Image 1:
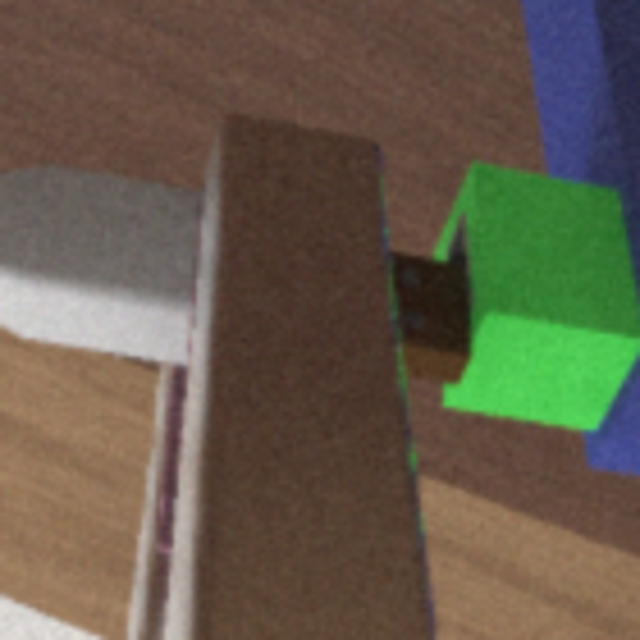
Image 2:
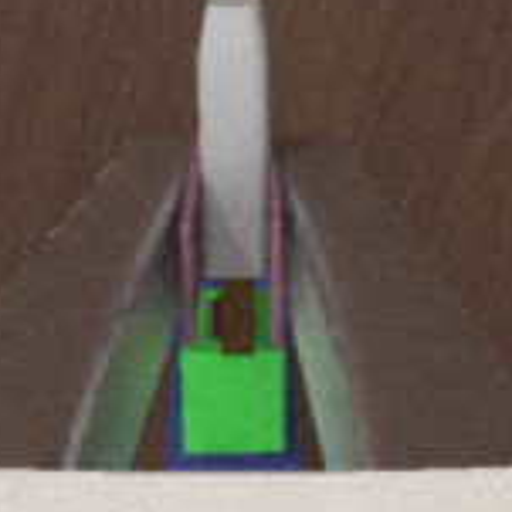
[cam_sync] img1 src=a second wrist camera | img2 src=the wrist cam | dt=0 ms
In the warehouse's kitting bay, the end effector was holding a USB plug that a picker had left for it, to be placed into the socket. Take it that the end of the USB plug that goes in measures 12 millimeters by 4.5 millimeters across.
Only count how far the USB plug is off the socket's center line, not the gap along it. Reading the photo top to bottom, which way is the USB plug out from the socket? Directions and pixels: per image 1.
Toward the bottom
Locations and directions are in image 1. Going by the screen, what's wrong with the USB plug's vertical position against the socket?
It's low
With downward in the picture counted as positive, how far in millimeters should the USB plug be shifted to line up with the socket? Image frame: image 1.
-4 mm
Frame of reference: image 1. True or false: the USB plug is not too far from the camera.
True
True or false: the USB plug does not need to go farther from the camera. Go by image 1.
False
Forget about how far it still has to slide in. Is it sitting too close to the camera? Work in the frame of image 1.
Yes
